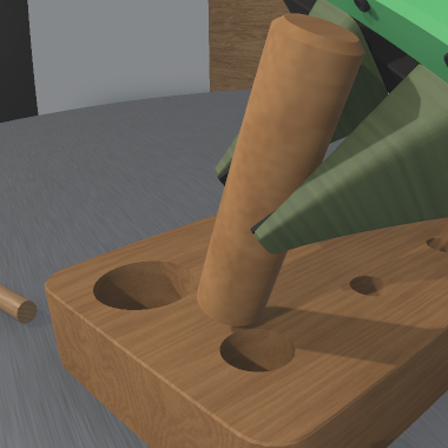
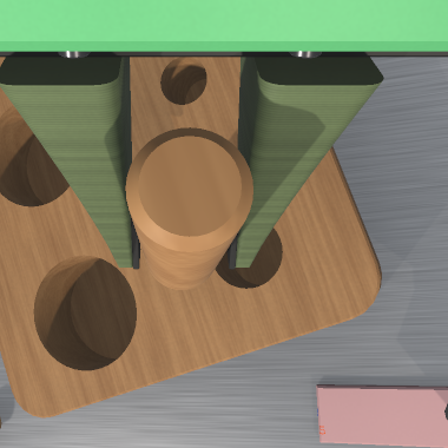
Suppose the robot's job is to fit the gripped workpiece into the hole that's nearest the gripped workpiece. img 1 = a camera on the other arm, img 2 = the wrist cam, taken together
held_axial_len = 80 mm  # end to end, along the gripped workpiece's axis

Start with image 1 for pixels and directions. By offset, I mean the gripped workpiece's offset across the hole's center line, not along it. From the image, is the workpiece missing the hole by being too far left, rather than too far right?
Yes
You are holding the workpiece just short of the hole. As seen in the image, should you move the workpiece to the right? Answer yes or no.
Yes
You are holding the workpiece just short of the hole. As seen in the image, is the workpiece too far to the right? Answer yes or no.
No
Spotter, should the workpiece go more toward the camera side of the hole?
Yes
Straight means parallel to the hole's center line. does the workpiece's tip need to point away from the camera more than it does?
no
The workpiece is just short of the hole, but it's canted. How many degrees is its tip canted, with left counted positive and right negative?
+14°
